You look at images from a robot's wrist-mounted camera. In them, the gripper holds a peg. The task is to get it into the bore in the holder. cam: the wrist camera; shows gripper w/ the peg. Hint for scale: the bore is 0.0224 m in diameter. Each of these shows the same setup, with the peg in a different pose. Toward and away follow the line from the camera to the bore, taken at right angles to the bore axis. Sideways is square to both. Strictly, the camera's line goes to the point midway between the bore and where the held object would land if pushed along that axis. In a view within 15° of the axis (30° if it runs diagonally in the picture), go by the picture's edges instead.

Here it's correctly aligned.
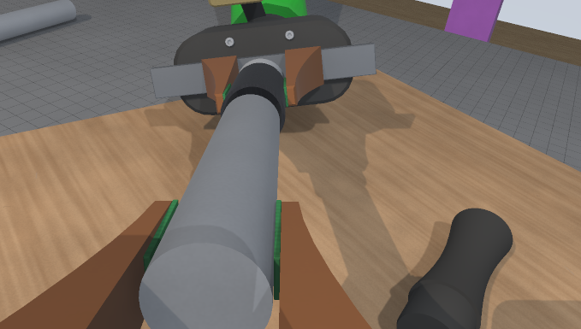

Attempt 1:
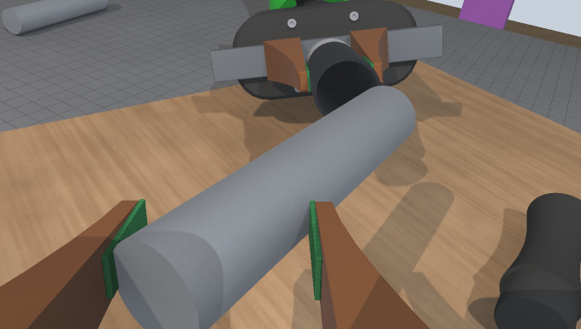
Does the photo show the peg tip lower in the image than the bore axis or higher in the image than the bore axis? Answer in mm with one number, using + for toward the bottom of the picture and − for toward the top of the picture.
4.6
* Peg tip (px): [384, 116]
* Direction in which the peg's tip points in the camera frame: [0.55, -0.33, 0.77]
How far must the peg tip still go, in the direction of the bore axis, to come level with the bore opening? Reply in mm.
Can't tell exactly from nearly end-on: about 6 to 24 mm. A look from the side would help.

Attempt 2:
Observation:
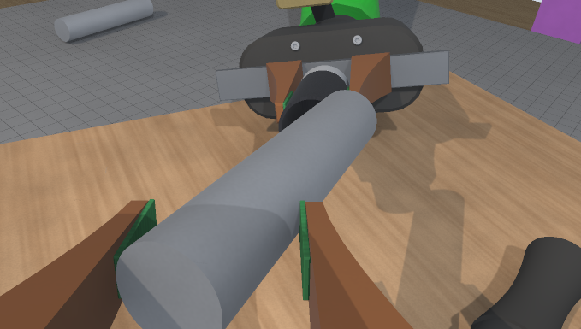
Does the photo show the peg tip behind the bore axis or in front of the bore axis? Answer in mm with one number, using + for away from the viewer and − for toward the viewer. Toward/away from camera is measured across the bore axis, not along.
-8.5
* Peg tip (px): [347, 119]
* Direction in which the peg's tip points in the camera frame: [0.41, -0.32, 0.86]
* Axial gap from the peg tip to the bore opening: 6.7 mm

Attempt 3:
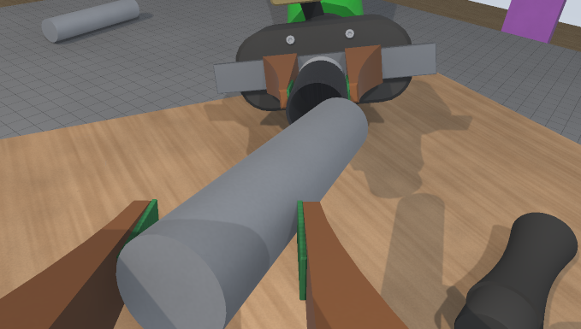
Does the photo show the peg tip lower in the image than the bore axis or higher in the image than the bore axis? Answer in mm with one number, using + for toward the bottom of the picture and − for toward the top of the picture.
0.4
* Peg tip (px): [338, 126]
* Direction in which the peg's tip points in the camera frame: [0.38, -0.28, 0.88]
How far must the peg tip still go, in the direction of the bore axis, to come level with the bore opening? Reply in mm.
Can't tell exactly from nearly end-on: about 8 to 27 mm. A look from the side would help.

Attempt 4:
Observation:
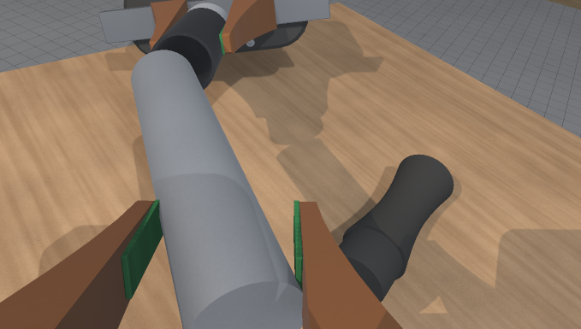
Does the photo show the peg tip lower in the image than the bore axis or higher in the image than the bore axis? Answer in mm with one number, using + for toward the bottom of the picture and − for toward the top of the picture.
-1.0
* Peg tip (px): [163, 79]
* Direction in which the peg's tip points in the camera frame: [-0.34, -0.50, 0.79]
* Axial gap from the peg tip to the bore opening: 20.5 mm

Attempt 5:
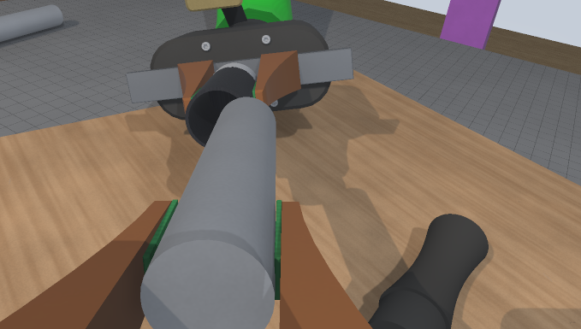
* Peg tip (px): [247, 125]
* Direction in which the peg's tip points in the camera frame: [-0.01, -0.29, 0.96]
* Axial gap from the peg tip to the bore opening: 7.1 mm

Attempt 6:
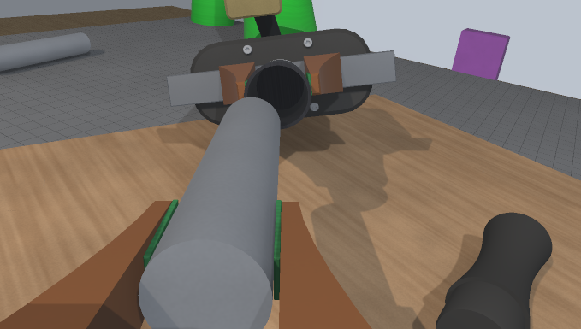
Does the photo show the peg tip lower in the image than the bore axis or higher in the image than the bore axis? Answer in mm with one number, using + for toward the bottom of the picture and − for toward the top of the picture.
10.3
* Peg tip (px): [251, 125]
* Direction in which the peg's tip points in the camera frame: [0.01, -0.29, 0.96]
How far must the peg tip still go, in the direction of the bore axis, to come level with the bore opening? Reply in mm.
Can't tell exactly from nearly end-on: about 0 to 11 mm. A look from the side would help.

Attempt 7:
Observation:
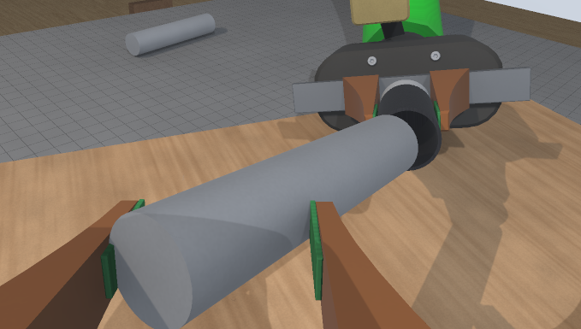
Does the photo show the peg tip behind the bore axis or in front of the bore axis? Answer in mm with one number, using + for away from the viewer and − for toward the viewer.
-3.5
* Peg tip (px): [387, 145]
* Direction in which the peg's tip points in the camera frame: [0.57, -0.19, 0.80]
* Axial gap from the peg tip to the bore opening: 19.2 mm
